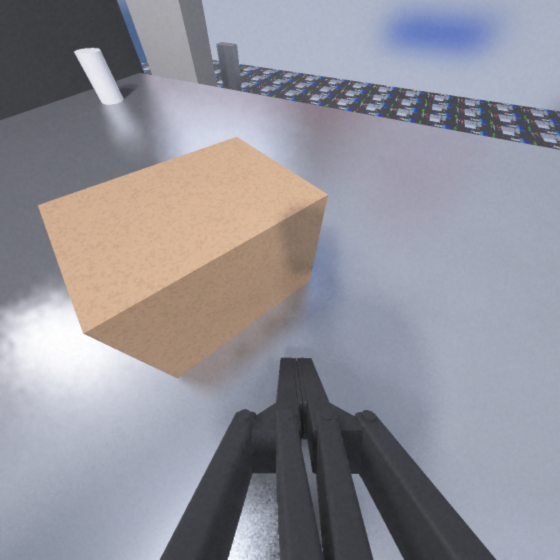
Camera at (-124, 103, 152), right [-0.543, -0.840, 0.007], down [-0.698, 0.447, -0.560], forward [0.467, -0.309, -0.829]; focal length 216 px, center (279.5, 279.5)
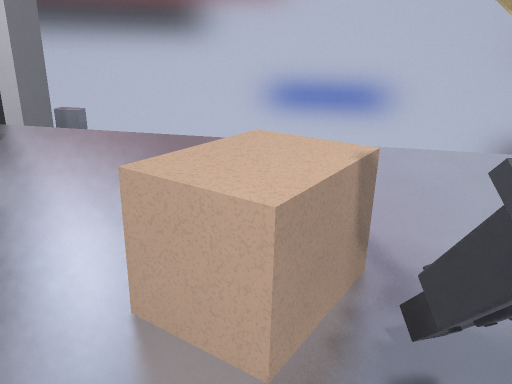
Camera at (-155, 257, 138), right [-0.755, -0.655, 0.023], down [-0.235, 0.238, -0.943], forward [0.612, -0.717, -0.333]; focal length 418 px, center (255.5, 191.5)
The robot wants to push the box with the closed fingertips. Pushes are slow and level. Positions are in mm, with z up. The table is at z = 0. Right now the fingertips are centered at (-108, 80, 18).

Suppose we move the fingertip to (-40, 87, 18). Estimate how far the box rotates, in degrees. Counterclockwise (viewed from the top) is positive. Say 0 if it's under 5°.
0
